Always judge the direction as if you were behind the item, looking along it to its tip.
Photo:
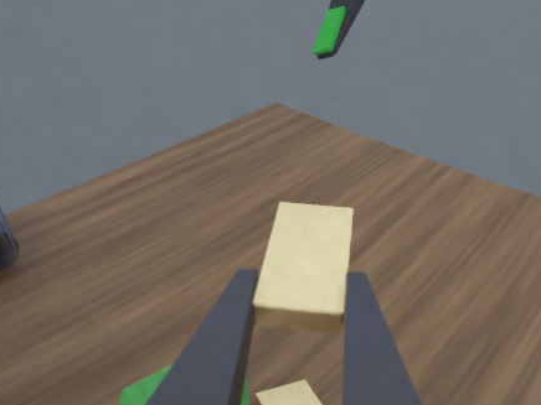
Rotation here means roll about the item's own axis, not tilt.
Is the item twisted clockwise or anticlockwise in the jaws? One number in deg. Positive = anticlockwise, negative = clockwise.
-3
